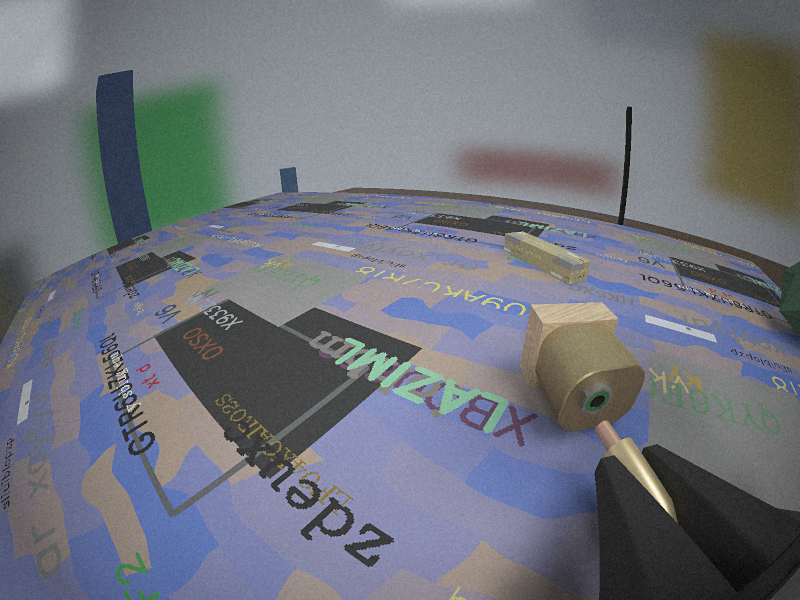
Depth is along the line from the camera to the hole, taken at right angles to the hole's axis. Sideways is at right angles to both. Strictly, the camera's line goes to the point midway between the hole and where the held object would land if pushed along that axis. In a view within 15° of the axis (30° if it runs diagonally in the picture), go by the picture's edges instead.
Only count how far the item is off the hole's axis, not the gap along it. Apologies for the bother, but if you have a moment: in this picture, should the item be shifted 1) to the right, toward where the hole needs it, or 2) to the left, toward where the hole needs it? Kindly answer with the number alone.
1
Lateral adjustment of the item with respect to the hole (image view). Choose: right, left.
Right
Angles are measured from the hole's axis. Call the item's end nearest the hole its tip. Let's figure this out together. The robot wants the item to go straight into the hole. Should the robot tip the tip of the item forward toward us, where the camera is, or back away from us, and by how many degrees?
Back away from us, 6 degrees.
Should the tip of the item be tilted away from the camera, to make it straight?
Yes
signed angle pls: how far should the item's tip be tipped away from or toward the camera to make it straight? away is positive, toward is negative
+6°
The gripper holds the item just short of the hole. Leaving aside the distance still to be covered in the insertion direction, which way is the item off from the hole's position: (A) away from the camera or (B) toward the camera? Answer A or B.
B
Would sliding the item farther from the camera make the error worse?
No
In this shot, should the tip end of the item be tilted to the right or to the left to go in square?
It should be tilted to the right.
